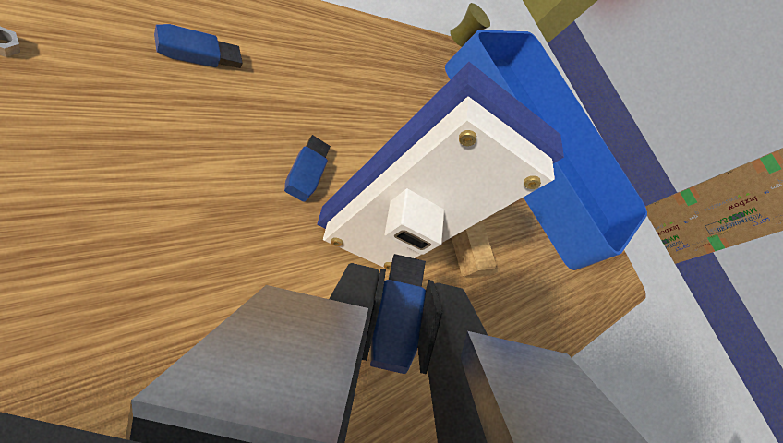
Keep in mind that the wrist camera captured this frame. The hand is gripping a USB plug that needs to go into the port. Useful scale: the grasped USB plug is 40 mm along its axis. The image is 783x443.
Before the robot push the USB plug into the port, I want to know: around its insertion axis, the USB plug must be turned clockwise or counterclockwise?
Clockwise
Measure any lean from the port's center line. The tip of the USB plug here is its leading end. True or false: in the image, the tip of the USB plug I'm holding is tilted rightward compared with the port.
True
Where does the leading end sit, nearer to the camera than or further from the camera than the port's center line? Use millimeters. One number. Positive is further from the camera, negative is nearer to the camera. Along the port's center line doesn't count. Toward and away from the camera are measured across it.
-3.3
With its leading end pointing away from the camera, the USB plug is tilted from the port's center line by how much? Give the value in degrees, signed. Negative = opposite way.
1.5
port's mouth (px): [412, 240]
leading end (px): [408, 259]
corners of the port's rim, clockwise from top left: [395, 236], [403, 231], [429, 244], [421, 248]
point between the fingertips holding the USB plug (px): [401, 299]
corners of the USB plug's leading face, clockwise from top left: [394, 253], [425, 260], [423, 266], [392, 259]
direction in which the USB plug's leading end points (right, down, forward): [0.17, -0.80, 0.58]
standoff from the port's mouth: 10.9 mm
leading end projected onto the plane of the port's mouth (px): [412, 235]
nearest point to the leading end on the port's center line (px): [409, 264]
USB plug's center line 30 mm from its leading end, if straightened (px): [398, 338]
